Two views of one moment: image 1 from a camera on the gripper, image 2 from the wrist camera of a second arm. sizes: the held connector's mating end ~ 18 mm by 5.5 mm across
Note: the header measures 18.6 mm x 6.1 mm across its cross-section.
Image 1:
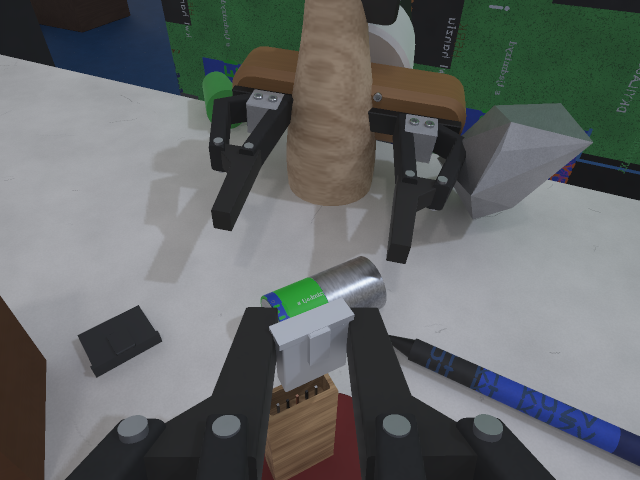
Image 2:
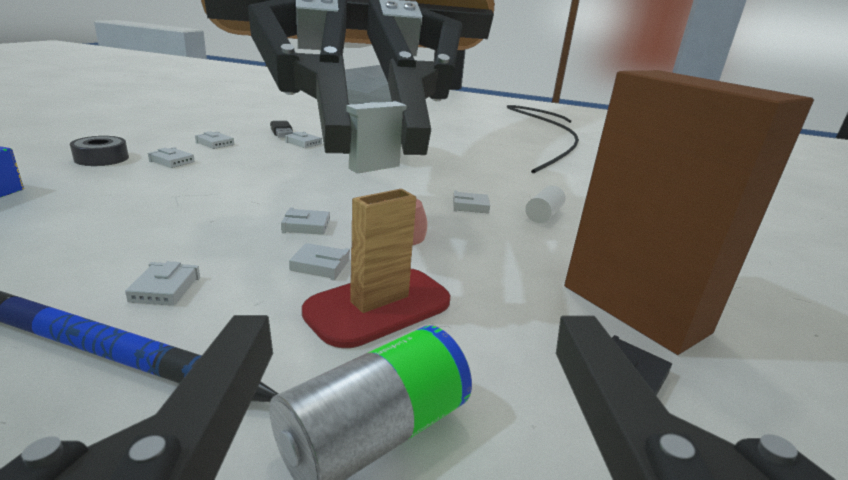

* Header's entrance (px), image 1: (297, 392)
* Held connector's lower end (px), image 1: (312, 370)
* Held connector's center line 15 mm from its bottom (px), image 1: (312, 336)
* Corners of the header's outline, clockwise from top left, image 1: (262, 397), (321, 371), (331, 388), (270, 416)
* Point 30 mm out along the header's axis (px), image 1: (294, 327)
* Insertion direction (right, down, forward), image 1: [-0.01, 0.75, 0.66]
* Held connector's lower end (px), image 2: (374, 167)
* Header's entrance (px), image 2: (385, 196)
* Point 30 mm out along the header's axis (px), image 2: (389, 112)
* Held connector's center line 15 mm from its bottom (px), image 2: (376, 124)
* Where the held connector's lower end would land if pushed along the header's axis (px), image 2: (373, 197)
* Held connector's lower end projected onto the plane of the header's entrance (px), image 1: (311, 391)
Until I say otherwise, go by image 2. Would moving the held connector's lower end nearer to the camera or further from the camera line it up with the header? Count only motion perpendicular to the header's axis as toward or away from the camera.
Further
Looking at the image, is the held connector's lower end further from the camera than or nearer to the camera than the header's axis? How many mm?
1.0 mm nearer
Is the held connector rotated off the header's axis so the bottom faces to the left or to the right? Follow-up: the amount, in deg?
0°
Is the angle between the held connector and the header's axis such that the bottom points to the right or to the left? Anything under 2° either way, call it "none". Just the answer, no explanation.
none
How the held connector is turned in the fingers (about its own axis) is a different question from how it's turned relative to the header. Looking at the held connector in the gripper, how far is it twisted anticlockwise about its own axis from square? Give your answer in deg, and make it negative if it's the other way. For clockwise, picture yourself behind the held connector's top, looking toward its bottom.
27
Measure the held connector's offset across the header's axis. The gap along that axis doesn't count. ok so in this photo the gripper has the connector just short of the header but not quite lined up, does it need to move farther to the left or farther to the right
farther to the right
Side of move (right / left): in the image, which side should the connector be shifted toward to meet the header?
Right
